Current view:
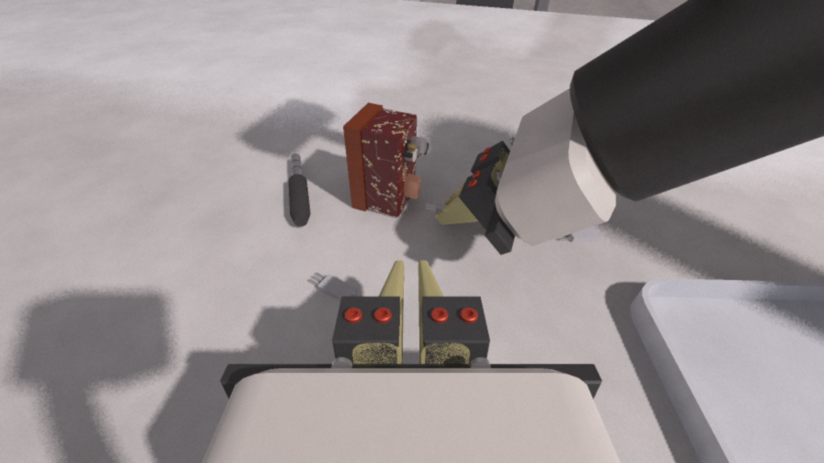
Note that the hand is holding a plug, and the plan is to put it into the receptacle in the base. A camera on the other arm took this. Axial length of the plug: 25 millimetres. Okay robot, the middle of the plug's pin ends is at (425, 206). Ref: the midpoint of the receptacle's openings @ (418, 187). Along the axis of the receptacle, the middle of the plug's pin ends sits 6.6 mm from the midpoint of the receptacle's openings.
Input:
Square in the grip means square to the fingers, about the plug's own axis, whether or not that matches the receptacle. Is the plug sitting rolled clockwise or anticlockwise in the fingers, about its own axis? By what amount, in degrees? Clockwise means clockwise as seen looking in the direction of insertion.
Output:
Hard to tell from this view: somewhere between 3 degrees anticlockwise and 49 degrees anticlockwise. I'd look again from closer, or from another side.

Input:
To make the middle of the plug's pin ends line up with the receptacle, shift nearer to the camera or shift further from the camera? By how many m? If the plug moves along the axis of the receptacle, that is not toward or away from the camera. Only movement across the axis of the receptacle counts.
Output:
Unclear from this view: somewhere between 0.0070 m nearer and 0.0030 m further. A closer look or another angle would help.

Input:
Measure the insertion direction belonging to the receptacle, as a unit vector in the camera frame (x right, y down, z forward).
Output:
[-0.94, -0.26, 0.24]

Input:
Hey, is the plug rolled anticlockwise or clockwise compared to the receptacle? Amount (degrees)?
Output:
Hard to tell from this view: somewhere between 5 degrees anticlockwise and 51 degrees anticlockwise. A closer look or another angle would help.

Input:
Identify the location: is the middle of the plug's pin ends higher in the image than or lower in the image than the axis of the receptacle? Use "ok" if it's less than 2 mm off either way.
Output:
Lower

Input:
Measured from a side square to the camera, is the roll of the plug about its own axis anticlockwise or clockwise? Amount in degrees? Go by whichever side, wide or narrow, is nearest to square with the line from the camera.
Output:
Unclear from this view: probably between 49 degrees clockwise and 2 degrees clockwise. A closer look or another angle would help.

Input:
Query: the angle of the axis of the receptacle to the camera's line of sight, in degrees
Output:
76

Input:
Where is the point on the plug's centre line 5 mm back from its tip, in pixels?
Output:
(433, 208)

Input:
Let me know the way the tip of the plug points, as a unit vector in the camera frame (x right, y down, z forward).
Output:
[-0.95, -0.26, 0.19]

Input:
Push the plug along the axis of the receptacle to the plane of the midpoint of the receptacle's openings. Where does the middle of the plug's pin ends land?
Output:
(414, 203)

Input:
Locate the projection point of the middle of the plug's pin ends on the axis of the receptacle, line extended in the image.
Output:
(429, 190)
